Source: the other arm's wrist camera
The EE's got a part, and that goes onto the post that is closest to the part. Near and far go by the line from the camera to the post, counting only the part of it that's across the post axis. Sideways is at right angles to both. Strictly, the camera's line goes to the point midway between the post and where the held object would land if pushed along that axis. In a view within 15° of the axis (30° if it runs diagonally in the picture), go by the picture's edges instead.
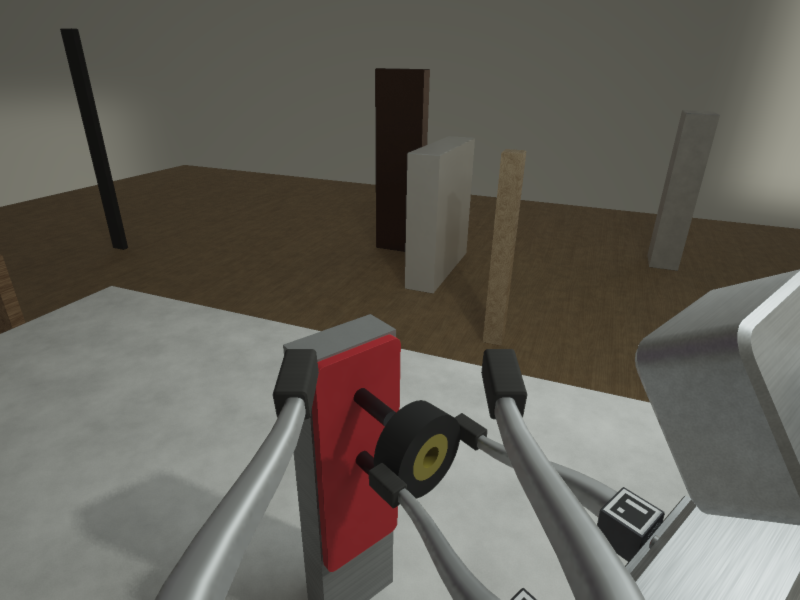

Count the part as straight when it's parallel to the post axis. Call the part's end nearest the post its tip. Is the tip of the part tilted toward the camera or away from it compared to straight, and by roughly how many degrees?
Toward the camera, 2°
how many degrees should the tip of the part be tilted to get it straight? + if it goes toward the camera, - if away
-2°
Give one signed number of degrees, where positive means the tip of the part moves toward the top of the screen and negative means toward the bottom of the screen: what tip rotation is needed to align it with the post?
4
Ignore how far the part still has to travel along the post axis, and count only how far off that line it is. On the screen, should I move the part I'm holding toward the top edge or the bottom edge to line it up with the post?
top
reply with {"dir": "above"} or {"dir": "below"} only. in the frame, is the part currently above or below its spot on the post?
{"dir": "below"}
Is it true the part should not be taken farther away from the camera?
No
